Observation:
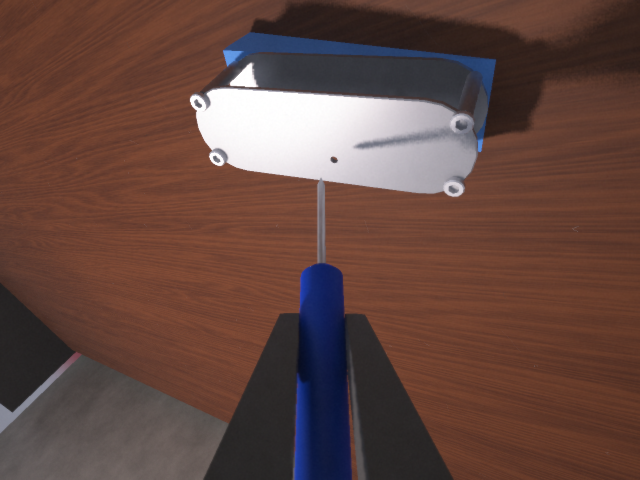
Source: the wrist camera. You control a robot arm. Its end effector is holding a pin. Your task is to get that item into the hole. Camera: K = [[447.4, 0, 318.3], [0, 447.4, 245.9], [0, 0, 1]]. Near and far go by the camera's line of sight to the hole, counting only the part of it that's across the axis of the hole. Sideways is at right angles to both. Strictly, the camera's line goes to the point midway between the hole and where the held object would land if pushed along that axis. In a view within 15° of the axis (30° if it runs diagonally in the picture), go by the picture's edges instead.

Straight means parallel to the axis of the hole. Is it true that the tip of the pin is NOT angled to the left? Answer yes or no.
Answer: no

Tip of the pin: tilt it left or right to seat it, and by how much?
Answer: Right by 19°

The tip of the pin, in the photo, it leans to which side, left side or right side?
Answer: left

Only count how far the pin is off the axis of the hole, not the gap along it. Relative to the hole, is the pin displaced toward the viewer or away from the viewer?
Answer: Toward the viewer

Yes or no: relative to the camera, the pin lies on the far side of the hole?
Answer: No
